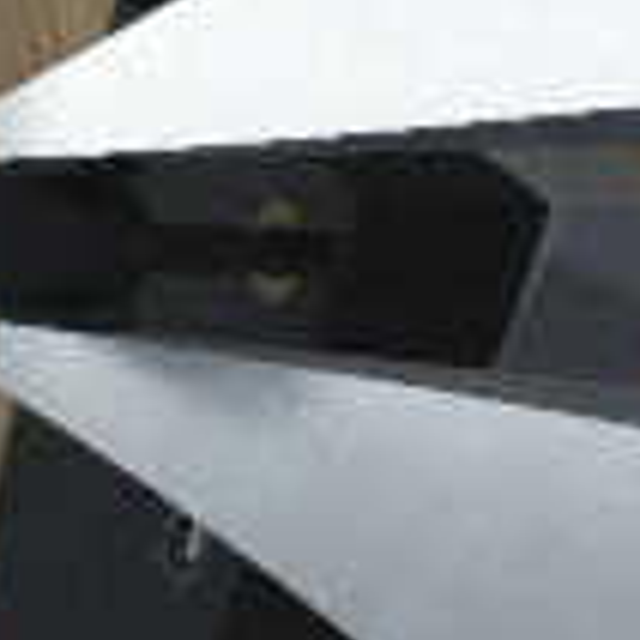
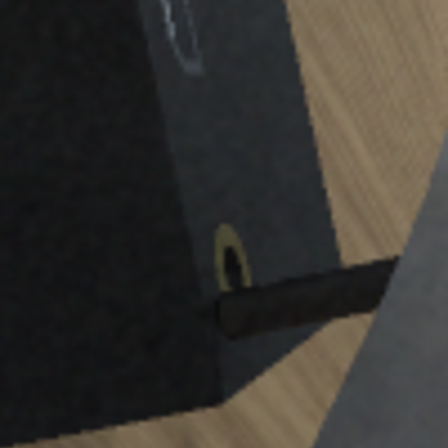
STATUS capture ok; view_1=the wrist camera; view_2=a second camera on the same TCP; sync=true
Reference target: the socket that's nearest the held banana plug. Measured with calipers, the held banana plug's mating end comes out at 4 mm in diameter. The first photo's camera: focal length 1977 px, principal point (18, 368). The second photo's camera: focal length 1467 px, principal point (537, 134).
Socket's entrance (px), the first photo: (275, 251)
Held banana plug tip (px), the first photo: (318, 253)
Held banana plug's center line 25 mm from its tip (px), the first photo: (40, 242)
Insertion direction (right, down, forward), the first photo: [0.91, 0.01, 0.42]
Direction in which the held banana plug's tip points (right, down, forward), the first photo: [0.91, 0.01, 0.42]
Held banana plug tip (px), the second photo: (220, 317)
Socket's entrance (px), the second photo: (233, 272)
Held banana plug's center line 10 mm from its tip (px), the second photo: (340, 293)
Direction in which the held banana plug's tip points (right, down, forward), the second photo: [-0.97, 0.20, 0.09]
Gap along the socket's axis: 0.02 cm
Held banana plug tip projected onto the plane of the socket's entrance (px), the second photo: (218, 317)
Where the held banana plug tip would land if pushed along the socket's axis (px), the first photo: (319, 253)
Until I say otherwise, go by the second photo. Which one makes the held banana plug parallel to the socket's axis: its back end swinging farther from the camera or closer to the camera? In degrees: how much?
0 deg
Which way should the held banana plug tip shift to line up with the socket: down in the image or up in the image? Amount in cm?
Up, 0.34 cm
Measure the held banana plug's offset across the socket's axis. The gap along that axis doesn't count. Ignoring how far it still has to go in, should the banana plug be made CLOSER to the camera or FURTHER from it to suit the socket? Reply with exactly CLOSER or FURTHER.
FURTHER
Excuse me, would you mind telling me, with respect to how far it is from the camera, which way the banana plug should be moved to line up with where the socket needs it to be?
Farther from the camera
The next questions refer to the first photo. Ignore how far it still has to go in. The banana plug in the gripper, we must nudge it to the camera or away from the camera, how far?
Away from the camera, 6.7 mm.
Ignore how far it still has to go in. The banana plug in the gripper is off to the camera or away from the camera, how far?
To the camera, 6.7 mm.
